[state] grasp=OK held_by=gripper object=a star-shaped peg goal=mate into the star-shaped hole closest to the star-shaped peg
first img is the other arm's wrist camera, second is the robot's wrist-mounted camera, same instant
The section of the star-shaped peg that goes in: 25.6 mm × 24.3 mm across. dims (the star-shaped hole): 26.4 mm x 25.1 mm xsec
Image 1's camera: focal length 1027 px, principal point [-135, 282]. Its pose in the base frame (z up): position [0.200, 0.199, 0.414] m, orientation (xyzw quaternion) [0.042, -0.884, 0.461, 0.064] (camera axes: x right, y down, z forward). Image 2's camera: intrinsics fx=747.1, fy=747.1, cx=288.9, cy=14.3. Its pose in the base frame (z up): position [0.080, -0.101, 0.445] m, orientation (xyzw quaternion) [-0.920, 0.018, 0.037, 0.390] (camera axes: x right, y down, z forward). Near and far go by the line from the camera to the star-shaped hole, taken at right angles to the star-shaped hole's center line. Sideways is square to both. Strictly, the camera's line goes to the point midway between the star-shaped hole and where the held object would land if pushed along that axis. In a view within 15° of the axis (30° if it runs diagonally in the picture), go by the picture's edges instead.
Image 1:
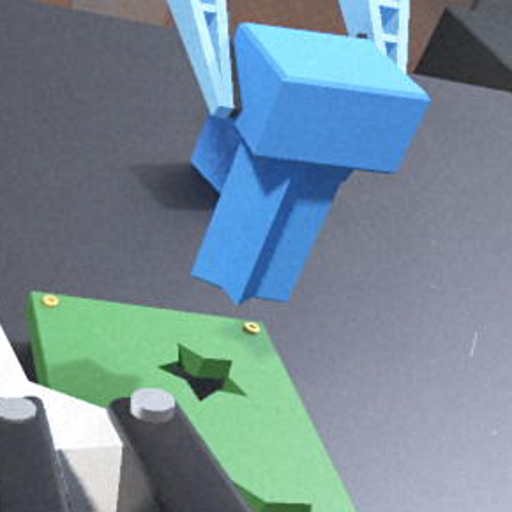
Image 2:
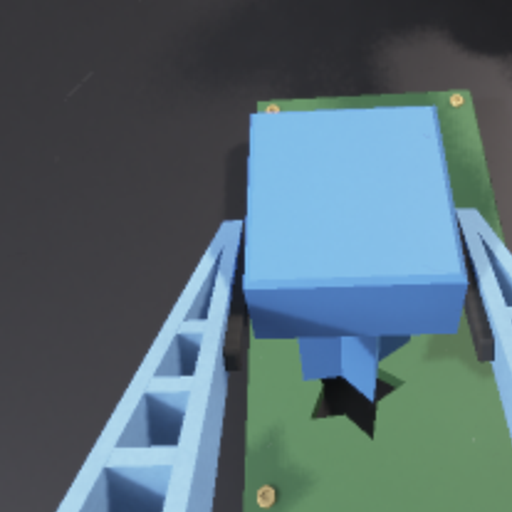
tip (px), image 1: [237, 283]
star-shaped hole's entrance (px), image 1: [202, 373]
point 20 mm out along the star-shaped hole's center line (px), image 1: [227, 317]
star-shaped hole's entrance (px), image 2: [352, 384]
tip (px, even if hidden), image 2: [350, 345]
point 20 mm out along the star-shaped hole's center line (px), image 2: [350, 353]
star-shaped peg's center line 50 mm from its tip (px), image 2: [349, 233]
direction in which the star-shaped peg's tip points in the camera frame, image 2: [0.06, 0.72, 0.70]
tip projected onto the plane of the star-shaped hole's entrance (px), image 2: [353, 393]
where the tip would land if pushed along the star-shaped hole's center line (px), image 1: [200, 368]

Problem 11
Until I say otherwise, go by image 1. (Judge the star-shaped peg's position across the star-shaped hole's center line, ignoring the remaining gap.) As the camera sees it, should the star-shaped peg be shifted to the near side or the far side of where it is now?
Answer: the near side

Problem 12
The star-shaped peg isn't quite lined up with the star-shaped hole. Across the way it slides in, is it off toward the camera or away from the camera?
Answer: away
